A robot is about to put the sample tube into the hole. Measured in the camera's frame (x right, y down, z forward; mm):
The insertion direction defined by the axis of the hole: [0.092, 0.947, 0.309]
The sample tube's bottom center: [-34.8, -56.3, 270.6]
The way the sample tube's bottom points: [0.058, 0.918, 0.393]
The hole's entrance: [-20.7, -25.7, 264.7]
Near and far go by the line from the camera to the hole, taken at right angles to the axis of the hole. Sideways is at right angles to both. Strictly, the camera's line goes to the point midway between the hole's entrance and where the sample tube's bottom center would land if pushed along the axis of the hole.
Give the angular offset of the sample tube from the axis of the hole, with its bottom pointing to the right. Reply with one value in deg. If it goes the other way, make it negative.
-1
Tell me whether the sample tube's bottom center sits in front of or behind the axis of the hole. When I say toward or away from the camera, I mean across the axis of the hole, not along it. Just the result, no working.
Behind
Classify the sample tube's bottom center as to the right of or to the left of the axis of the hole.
Left
